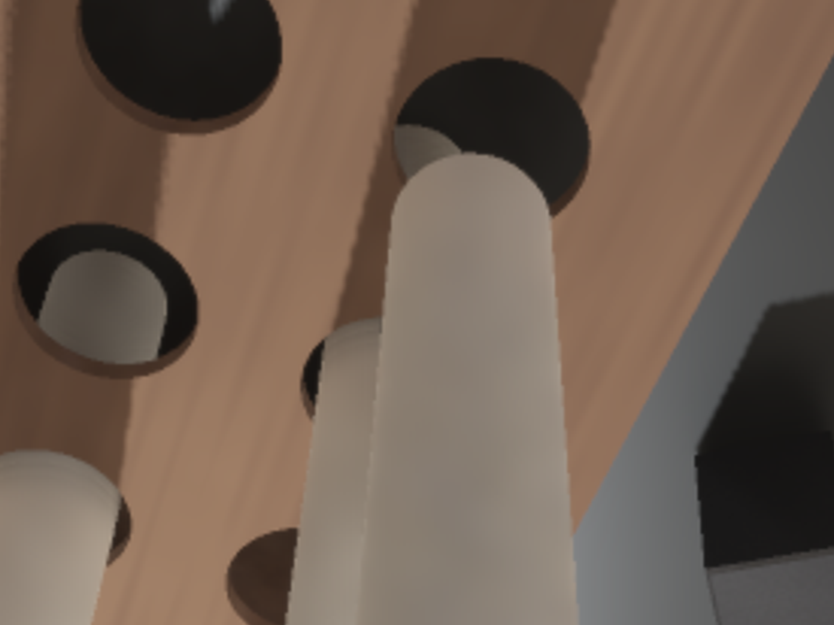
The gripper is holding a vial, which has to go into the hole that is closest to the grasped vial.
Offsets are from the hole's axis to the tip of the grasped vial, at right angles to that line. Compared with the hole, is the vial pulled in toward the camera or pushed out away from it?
Pushed out
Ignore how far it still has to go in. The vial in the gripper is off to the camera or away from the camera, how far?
Away from the camera, 4.0 mm.
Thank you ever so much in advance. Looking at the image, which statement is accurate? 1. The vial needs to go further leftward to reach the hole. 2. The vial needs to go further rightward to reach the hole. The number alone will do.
2
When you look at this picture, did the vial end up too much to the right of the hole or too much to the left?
left
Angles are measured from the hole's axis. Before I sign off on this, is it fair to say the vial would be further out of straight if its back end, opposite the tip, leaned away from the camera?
No
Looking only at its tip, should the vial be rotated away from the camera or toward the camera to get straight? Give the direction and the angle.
Toward the camera, 7.7°
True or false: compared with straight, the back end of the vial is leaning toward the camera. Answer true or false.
true
